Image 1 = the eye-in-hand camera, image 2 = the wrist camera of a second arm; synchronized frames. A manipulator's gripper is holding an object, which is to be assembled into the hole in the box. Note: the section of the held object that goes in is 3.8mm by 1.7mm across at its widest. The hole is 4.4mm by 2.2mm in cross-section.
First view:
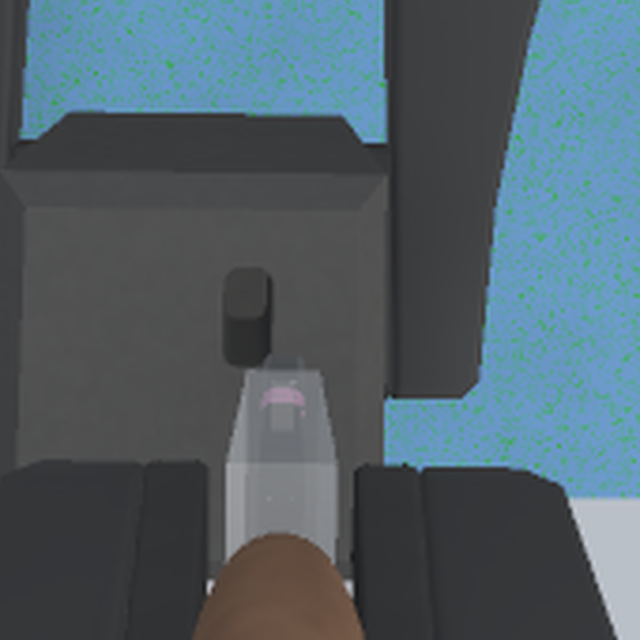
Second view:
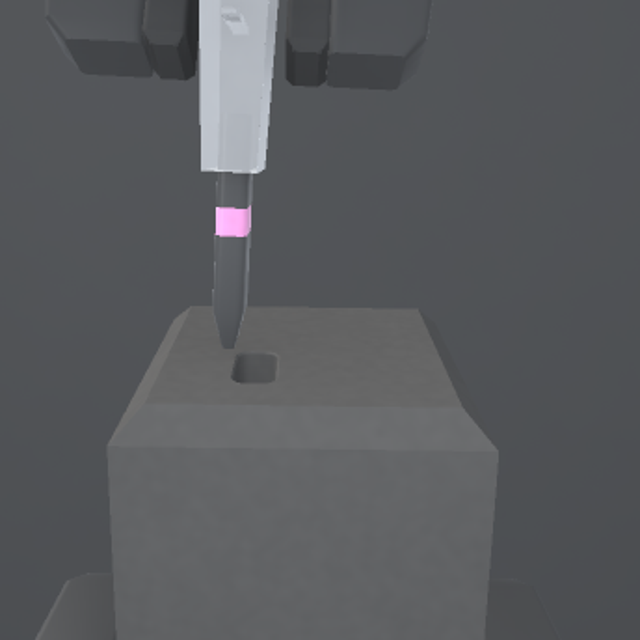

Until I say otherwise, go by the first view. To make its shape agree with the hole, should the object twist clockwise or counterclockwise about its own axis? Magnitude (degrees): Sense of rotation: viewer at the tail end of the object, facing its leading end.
0°
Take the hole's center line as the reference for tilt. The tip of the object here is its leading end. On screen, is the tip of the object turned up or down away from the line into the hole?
up
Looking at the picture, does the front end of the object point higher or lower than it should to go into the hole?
higher
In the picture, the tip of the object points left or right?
right
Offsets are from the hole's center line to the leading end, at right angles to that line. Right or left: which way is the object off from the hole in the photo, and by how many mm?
Right, 2 mm
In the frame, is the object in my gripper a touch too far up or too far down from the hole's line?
down
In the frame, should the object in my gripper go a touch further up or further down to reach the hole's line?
up
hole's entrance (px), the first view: [247, 318]
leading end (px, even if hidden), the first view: [283, 378]
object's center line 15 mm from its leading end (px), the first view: [280, 529]
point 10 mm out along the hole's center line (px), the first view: [248, 374]
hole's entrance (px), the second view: [256, 366]
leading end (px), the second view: [229, 345]
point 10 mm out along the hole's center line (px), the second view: [256, 182]
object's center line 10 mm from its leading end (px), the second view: [235, 169]
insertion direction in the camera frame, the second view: [-0.02, 0.97, 0.23]
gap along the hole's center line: 0 mm
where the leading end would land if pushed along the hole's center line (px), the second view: [229, 348]
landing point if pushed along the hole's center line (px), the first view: [283, 376]
